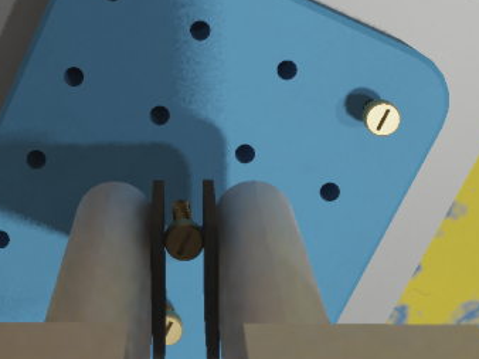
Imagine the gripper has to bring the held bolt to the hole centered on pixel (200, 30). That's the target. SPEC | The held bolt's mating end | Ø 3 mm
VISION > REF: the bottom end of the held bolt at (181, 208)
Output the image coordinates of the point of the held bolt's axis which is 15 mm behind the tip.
(183, 234)
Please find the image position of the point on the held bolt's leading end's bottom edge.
(181, 216)
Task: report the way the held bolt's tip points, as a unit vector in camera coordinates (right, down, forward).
[0.06, -0.15, 0.99]
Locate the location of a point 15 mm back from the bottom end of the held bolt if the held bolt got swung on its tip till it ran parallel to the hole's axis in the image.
(184, 240)
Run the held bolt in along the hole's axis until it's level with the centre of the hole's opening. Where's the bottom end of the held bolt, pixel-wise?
(178, 185)
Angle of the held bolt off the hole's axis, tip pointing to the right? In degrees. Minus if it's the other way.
+1
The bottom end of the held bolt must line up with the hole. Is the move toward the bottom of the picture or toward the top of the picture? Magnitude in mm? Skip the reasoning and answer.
Up, 27.2 mm
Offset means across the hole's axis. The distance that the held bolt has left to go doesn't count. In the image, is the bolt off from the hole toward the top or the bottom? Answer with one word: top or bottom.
bottom
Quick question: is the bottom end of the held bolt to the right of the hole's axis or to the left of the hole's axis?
Left
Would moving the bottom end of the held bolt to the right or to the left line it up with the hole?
Right
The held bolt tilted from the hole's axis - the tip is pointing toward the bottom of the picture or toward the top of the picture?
Down
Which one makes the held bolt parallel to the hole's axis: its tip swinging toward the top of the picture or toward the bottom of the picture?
Up
